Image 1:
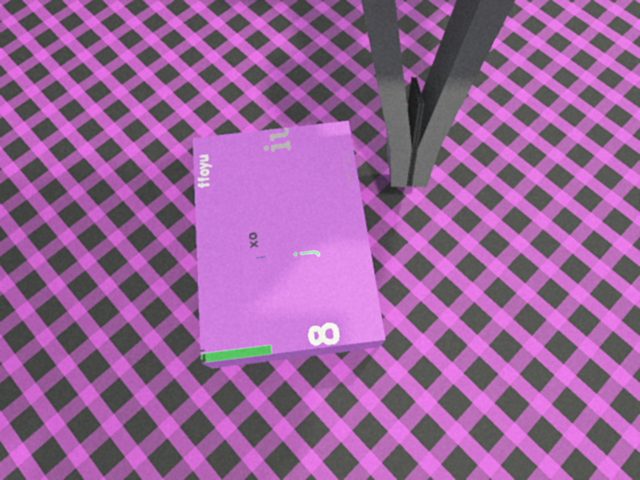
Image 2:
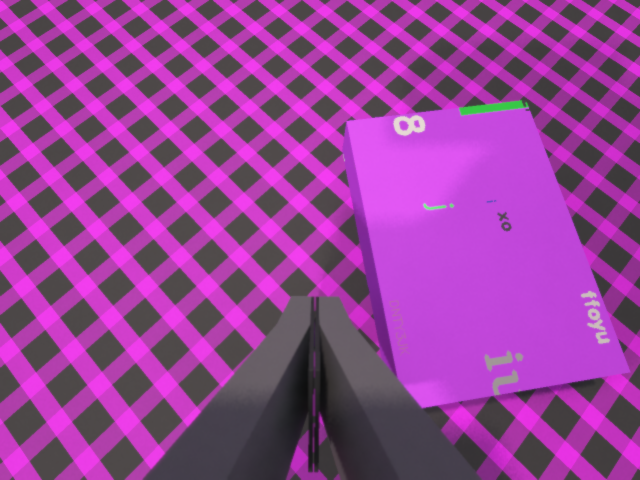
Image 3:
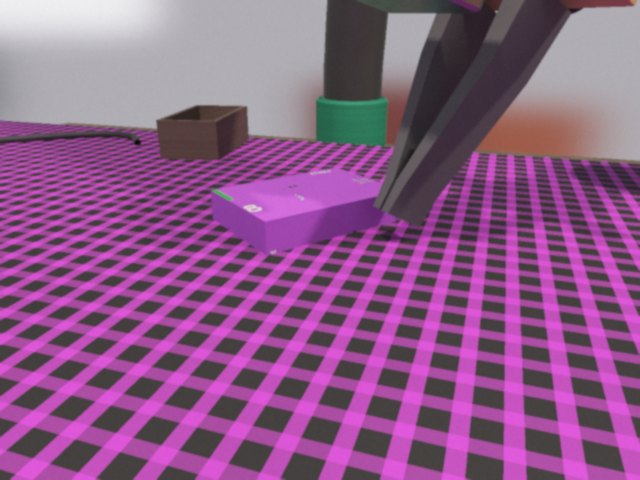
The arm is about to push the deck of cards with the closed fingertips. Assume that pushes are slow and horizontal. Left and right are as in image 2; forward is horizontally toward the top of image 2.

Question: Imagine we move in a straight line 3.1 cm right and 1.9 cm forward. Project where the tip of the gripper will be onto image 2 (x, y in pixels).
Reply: (417, 269)

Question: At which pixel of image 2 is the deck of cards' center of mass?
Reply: (460, 241)

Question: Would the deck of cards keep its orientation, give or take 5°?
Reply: Yes.

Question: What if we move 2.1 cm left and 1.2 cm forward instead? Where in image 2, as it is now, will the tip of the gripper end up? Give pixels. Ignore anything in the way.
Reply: (245, 290)

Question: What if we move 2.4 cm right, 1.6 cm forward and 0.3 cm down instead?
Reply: (390, 277)
